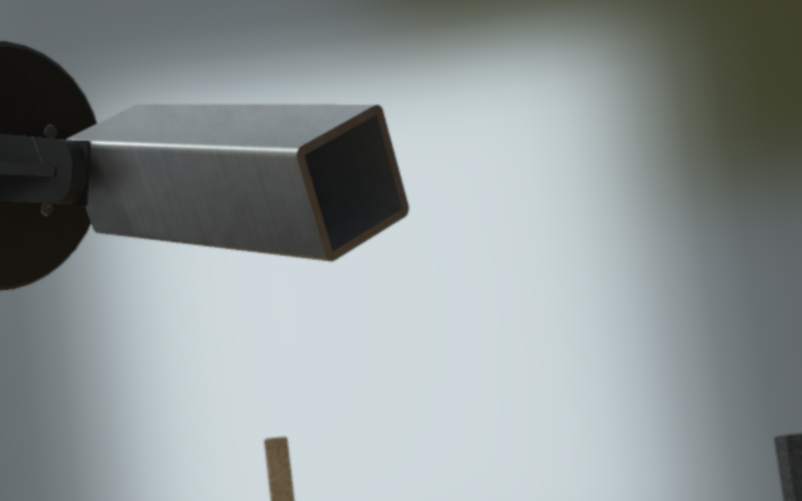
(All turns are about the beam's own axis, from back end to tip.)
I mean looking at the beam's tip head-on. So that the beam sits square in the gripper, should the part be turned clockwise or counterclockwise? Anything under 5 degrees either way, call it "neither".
Clockwise
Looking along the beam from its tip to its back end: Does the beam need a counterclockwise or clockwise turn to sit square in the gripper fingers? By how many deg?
Clockwise, 26 degrees
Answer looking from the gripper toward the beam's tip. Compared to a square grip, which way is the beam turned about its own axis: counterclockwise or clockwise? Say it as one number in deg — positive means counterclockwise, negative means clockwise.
-26
